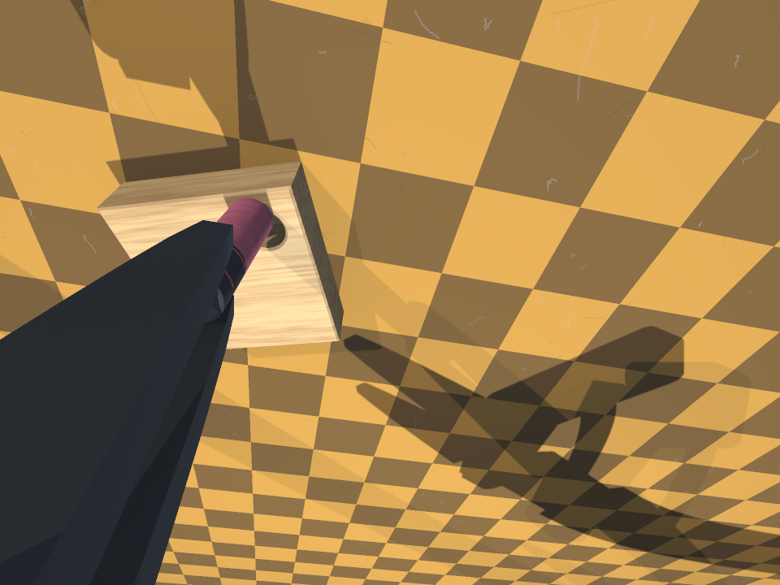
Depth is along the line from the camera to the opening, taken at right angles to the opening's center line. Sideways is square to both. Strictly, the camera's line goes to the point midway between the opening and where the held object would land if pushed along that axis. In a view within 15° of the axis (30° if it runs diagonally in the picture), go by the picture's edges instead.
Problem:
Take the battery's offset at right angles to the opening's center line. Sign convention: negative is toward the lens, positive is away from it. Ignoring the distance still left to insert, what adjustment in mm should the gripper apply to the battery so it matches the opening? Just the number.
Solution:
4.4

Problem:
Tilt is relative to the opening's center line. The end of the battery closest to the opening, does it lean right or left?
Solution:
It leans right.

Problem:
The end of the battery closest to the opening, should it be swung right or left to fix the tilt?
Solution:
It should be swung left.

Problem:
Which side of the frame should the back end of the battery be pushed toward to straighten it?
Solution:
Right

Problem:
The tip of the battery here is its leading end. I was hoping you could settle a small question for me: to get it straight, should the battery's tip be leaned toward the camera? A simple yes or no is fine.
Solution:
Yes

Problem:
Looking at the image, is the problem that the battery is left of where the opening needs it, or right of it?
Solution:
It's left of it.
